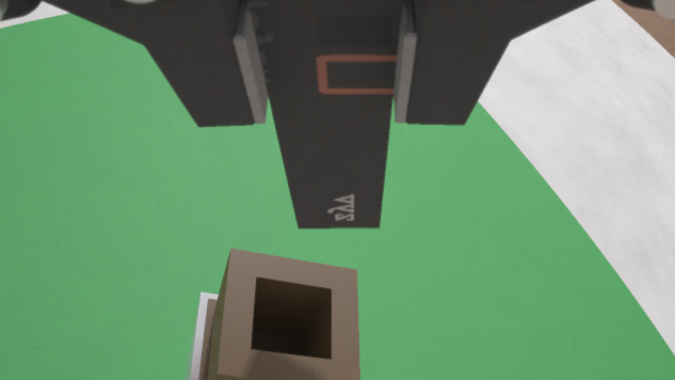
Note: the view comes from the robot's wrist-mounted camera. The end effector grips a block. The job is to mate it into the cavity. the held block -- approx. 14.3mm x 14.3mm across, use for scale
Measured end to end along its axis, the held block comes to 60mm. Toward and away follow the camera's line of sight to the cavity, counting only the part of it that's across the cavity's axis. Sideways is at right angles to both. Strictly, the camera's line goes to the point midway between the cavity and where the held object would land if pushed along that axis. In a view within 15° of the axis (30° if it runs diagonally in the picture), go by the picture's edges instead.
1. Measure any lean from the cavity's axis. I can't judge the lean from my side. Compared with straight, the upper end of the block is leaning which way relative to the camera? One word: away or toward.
toward
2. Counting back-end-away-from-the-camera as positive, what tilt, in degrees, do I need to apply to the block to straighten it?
19.7 degrees
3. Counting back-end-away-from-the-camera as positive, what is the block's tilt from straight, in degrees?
-19.7 degrees
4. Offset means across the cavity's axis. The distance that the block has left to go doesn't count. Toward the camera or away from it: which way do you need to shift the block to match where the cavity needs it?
Toward
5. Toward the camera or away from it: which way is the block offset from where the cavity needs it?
Away
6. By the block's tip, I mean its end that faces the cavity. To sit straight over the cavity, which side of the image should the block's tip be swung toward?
Left
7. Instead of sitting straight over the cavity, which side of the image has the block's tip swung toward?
Right
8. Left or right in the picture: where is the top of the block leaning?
Left
